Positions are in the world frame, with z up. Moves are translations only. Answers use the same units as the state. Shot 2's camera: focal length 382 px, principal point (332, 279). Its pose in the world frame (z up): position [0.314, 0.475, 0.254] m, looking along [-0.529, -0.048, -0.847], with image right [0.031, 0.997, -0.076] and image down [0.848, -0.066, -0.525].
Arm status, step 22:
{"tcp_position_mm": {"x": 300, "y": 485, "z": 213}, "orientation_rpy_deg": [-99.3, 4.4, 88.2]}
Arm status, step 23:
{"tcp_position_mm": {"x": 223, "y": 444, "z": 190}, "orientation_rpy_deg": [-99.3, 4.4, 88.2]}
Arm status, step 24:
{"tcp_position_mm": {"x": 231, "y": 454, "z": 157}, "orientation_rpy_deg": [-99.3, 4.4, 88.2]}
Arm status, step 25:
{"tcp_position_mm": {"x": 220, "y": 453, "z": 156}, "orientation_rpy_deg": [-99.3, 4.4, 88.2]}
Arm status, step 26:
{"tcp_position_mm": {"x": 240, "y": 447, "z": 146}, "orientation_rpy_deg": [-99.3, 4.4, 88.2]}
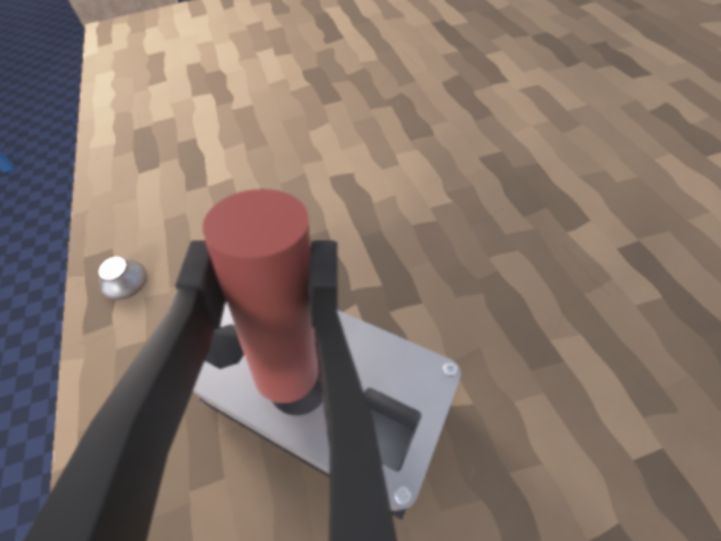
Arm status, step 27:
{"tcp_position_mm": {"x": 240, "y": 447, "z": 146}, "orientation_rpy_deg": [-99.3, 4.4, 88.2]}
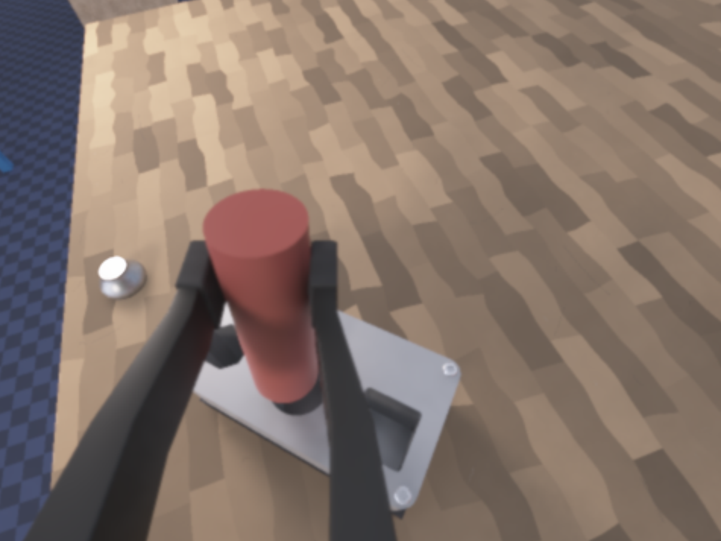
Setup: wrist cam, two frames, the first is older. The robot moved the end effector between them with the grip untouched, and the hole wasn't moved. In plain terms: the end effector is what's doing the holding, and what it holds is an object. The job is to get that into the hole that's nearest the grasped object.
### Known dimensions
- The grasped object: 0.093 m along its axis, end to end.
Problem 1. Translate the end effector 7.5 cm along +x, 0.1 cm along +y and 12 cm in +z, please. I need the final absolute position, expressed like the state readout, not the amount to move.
{"x": 315, "y": 448, "z": 266}
